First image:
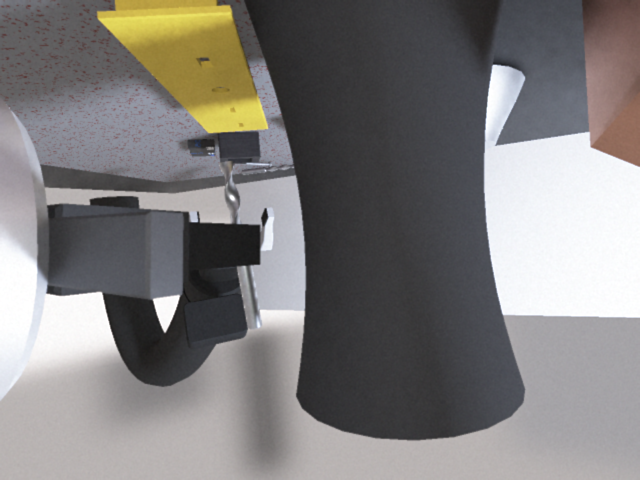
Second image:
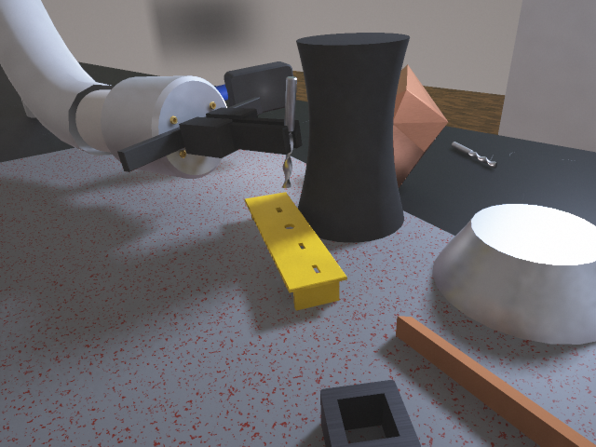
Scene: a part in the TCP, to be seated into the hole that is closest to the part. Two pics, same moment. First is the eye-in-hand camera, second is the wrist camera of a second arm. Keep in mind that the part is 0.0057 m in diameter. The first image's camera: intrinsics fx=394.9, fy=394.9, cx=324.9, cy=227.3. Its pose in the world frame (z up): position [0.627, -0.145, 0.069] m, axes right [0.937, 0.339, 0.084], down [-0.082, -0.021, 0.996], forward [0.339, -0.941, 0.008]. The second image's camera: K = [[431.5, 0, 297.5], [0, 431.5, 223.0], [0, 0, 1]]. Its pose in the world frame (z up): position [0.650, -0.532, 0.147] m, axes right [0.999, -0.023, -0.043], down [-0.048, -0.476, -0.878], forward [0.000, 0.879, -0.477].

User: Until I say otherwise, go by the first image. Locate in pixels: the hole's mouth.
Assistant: [220, 90]
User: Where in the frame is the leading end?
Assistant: [225, 161]
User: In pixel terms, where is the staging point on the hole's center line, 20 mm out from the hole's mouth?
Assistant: [225, 144]
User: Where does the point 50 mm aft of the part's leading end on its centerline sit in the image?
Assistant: [249, 292]
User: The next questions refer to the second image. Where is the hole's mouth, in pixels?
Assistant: [289, 226]
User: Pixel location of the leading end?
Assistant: [286, 187]
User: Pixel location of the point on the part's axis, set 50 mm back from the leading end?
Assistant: [290, 104]
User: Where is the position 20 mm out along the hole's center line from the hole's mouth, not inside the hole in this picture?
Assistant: [287, 197]
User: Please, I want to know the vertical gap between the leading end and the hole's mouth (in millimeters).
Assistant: 27 mm
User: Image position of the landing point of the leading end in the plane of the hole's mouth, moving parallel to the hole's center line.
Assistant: [288, 226]
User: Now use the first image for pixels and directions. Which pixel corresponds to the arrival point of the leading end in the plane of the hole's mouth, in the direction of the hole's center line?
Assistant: [219, 90]
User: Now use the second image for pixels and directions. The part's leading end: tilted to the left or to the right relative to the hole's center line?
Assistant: Left
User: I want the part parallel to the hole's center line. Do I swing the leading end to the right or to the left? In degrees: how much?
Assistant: Right, 5 degrees
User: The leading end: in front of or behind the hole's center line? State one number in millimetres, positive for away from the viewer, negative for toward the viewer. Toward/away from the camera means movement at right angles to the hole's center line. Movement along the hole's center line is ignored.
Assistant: 0
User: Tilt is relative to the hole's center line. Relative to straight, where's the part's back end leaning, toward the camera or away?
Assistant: It's leaning toward the camera.
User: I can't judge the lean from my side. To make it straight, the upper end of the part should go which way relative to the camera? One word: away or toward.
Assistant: away
